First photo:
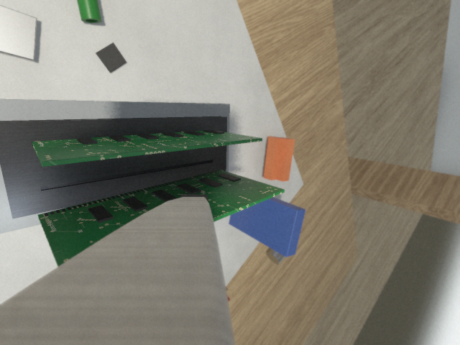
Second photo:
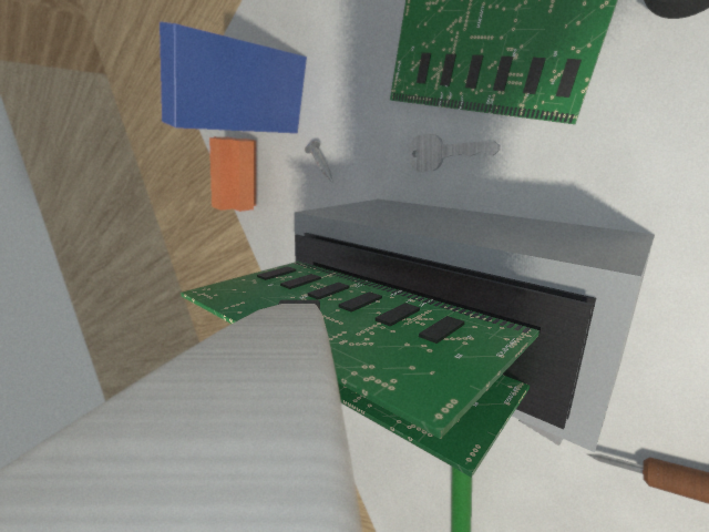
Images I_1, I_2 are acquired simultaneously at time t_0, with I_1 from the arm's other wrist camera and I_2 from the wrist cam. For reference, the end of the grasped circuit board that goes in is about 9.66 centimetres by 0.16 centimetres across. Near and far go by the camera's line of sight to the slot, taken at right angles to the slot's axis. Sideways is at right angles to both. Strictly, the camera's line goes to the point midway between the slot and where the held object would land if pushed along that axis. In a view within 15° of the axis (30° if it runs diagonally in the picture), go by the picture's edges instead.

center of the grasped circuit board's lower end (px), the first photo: [150, 188]
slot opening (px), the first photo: [145, 171]
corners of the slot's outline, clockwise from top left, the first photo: [45, 185], [210, 159], [210, 162], [46, 189]
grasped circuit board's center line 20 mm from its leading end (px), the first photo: [170, 198]
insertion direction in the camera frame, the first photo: [-0.64, -0.22, 0.74]
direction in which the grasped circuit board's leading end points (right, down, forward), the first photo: [-0.68, -0.21, 0.71]
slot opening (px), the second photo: [403, 290]
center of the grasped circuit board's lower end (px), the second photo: [389, 289]
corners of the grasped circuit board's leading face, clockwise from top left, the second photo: [302, 262], [529, 327], [528, 332], [302, 265]
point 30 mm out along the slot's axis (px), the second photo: [353, 315]
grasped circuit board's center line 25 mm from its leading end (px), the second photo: [339, 311]
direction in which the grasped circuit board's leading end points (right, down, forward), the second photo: [0.68, -0.21, 0.71]
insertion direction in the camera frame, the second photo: [0.64, -0.22, 0.74]
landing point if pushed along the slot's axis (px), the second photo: [411, 279]
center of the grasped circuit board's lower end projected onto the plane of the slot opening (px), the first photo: [140, 181]
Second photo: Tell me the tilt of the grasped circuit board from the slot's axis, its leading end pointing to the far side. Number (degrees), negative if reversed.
-2
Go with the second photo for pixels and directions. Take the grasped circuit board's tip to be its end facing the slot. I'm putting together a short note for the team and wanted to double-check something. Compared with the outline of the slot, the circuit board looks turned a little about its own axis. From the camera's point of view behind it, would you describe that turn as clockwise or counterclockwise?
Counterclockwise
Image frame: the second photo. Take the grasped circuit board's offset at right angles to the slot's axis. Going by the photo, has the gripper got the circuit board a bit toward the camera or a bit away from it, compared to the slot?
A bit toward the camera, 6 mm.
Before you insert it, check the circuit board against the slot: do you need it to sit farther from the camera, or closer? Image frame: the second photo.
Farther
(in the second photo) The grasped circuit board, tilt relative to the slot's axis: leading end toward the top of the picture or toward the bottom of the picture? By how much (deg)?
down, 1 degree
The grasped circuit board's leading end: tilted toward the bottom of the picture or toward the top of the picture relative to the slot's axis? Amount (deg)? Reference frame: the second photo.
down, 1 degree
